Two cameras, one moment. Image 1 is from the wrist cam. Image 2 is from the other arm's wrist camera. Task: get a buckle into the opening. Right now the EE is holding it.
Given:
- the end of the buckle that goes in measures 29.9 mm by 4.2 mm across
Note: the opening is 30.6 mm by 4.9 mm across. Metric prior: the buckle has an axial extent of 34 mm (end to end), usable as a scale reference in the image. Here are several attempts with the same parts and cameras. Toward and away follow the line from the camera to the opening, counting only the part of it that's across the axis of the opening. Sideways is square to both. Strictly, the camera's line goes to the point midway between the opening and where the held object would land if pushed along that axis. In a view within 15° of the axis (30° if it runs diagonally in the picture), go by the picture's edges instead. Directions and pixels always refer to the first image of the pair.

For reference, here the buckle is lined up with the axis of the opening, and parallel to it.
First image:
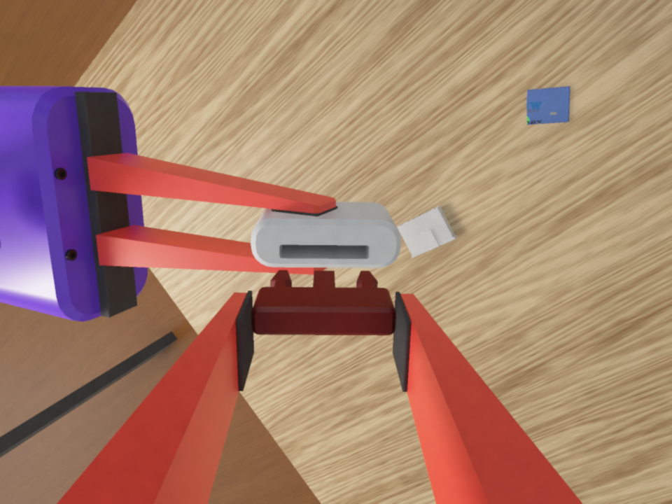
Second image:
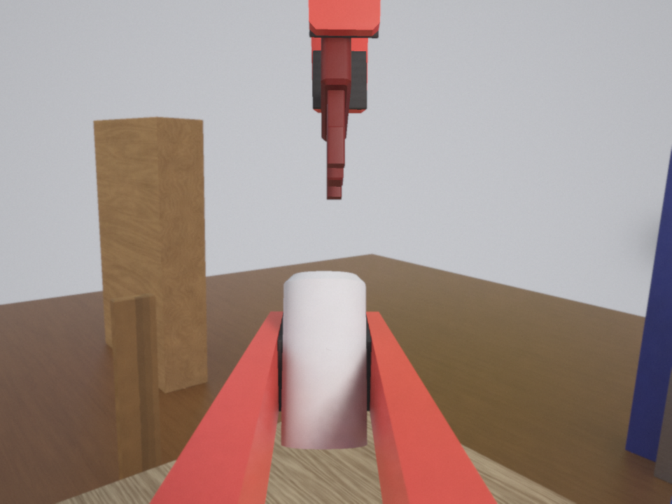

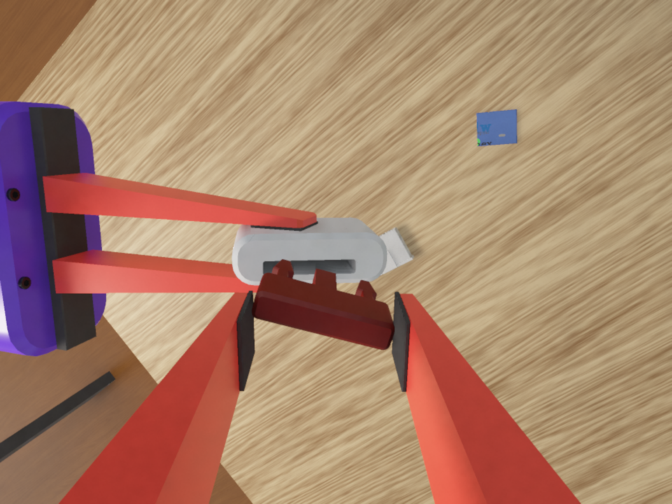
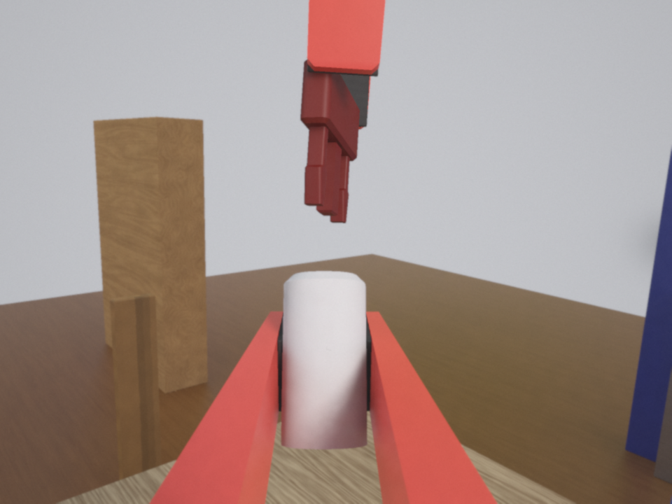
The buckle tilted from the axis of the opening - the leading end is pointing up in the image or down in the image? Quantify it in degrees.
3 deg up

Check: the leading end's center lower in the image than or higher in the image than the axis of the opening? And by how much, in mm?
1.9 mm higher

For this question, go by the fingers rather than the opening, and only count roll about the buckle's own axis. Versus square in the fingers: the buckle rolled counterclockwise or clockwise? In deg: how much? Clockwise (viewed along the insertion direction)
15 deg clockwise

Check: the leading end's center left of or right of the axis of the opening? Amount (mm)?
2.5 mm right

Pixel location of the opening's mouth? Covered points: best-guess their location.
[309, 267]

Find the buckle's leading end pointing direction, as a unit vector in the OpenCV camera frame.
[-0.02, -0.29, 0.96]

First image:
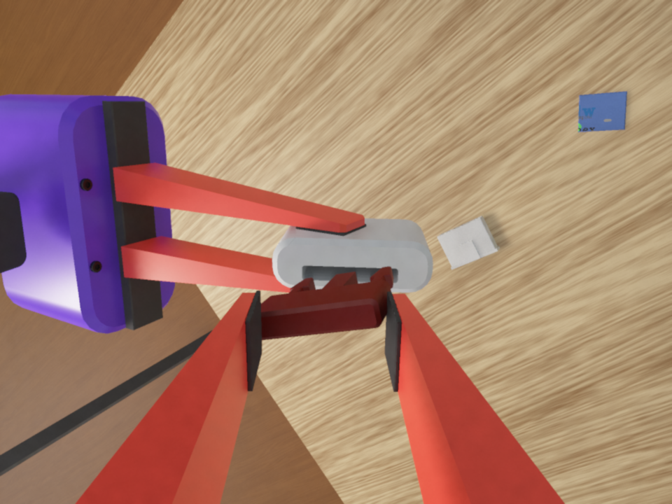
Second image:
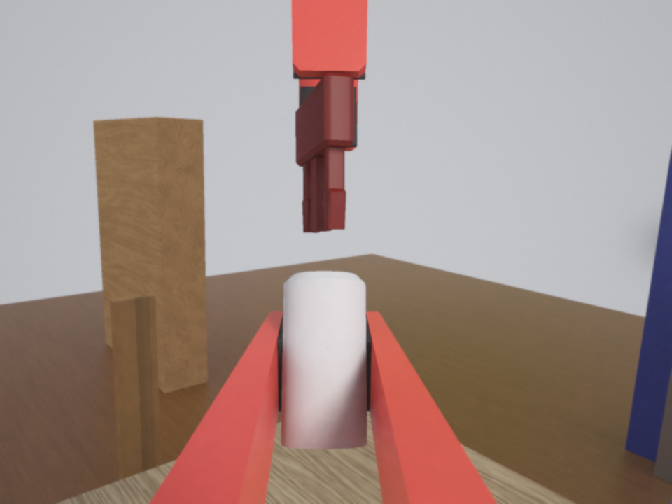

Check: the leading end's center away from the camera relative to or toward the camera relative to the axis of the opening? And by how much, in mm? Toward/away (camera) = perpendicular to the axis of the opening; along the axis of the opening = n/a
3.1 mm toward

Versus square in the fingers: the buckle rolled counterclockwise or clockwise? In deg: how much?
14 deg counterclockwise

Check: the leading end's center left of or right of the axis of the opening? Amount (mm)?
0.4 mm left

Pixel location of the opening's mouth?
[349, 274]

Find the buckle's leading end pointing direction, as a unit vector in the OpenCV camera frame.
[0.28, -0.26, 0.92]

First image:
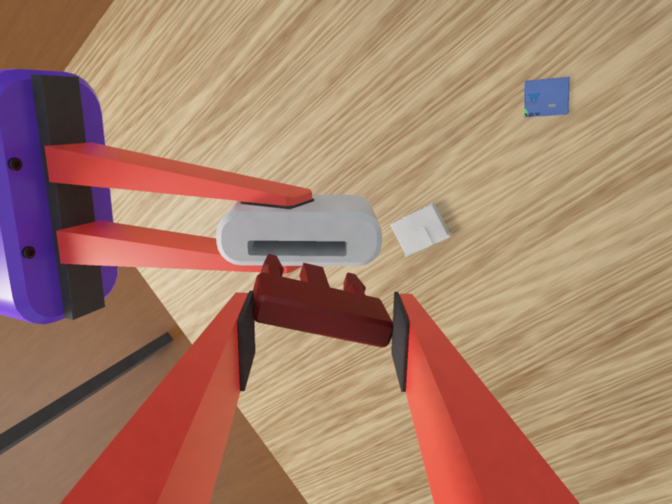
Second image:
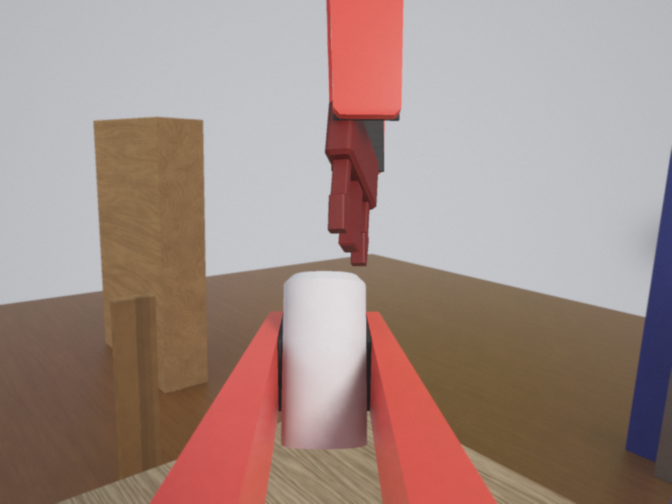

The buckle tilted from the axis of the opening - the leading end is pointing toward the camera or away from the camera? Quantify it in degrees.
3 deg toward

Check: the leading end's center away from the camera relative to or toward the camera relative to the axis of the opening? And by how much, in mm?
3.0 mm away

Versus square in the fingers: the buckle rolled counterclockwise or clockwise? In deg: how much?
16 deg clockwise

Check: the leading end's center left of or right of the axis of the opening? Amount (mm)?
4.9 mm right

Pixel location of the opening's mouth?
[297, 248]

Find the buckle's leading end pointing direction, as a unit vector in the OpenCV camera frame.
[-0.15, -0.35, 0.92]

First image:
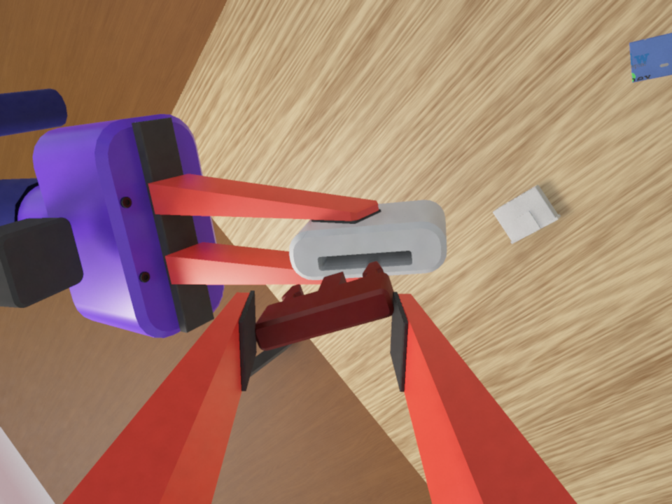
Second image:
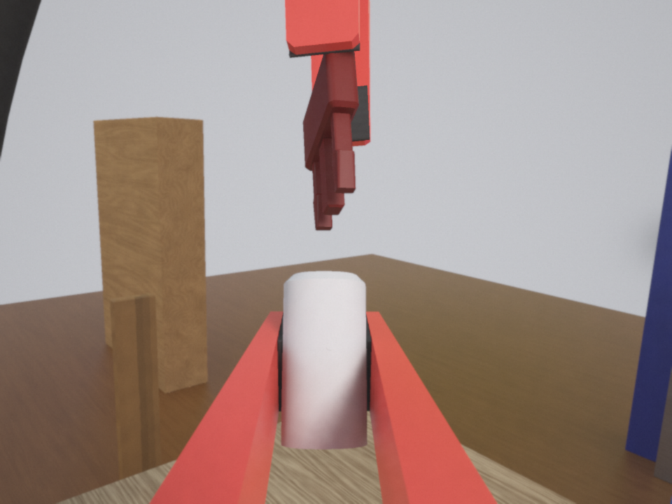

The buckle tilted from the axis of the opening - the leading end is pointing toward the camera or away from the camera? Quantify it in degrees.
5 deg away

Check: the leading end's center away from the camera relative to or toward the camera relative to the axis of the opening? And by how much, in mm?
2.7 mm away

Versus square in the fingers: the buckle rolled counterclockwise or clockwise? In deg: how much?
19 deg counterclockwise

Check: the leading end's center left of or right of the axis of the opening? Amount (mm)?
5.5 mm left

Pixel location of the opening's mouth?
[364, 260]

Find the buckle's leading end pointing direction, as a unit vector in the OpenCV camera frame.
[0.10, -0.25, 0.96]
